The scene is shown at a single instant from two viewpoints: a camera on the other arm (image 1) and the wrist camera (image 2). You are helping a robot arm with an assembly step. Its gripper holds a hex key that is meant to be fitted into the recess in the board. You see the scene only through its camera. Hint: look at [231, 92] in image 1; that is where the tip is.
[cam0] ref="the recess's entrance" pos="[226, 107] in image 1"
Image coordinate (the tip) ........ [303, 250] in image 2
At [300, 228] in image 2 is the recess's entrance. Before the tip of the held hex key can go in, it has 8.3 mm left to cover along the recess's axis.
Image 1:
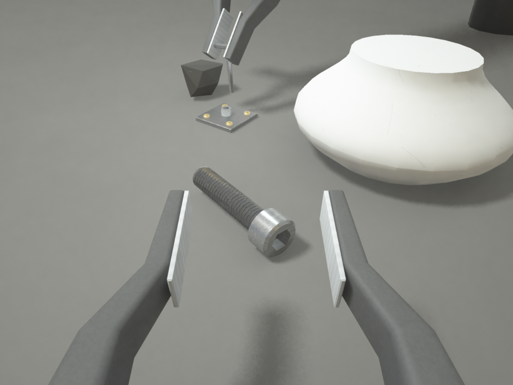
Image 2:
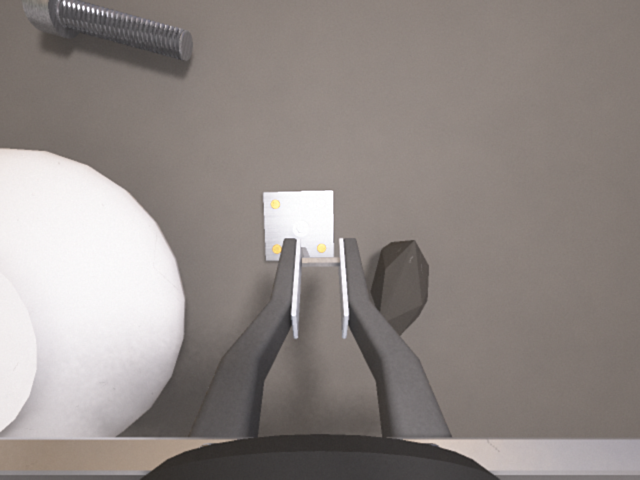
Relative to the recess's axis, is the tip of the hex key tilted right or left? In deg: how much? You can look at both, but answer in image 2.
5° left
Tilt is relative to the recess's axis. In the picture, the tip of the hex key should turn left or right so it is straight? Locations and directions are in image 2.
right
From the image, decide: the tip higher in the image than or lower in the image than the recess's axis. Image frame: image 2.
Lower
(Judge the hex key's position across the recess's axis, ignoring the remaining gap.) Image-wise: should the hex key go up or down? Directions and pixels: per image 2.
Up
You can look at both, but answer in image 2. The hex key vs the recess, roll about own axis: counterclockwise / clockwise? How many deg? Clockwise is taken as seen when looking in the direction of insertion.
Can't tell exactly from this view: somewhere between 23° clockwise and 8° counterclockwise. A closer look or another angle would help.
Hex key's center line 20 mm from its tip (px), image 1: [229, 64]
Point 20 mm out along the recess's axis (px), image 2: [297, 232]
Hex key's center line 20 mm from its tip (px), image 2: [305, 257]
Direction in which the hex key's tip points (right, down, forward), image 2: [-0.09, -0.09, 0.99]
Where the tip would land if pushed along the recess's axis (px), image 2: [304, 247]
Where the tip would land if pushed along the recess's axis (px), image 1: [232, 103]
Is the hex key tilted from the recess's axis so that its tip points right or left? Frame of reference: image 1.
Right
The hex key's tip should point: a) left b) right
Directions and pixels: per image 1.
a
